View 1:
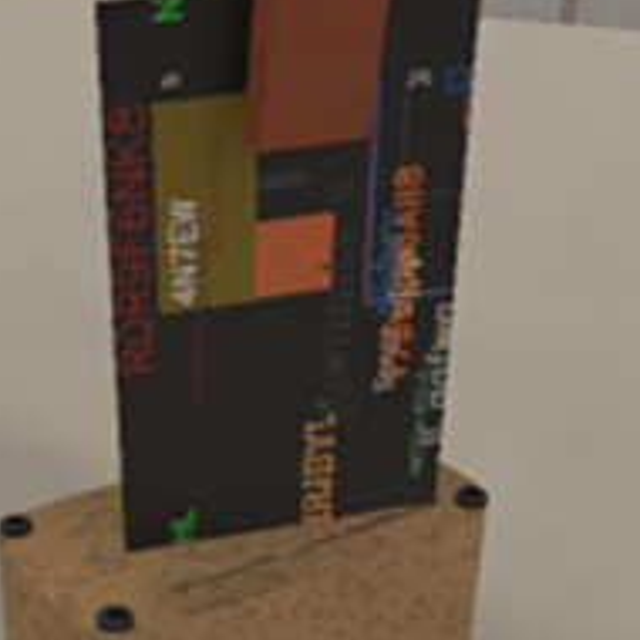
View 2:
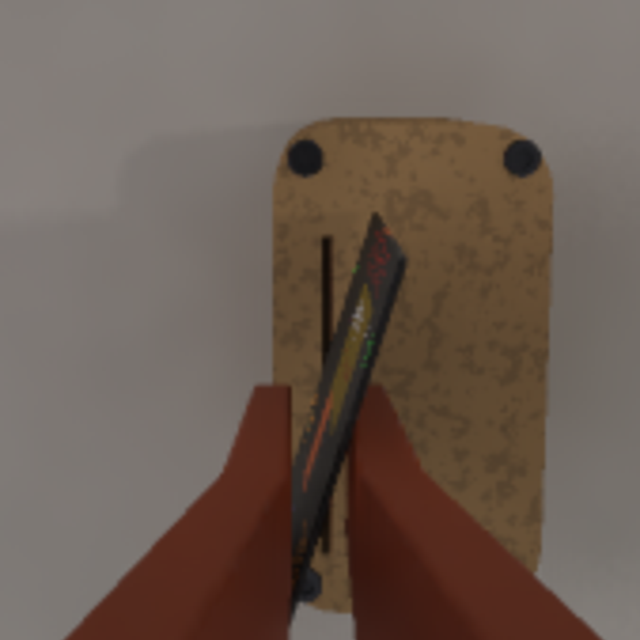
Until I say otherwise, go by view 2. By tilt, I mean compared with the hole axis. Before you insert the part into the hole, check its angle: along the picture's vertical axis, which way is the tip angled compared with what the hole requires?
Down
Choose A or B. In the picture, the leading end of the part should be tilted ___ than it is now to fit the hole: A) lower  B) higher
B
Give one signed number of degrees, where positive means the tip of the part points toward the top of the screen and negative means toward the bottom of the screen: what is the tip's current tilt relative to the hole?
-2
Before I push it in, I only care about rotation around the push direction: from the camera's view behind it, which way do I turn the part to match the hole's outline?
Counterclockwise
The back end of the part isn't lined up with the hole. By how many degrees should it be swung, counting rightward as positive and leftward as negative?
+2°
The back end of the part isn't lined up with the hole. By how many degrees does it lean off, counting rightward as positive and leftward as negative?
-2°
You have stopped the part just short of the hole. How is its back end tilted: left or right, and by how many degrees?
Left, 2°
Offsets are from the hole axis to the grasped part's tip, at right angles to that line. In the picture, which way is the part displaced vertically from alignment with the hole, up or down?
Up
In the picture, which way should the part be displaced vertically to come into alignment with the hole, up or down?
Down
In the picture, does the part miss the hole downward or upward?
It misses upward in the picture.
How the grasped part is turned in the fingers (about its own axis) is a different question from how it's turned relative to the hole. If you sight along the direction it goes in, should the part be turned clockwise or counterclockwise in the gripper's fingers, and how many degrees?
Counterclockwise, 17 degrees
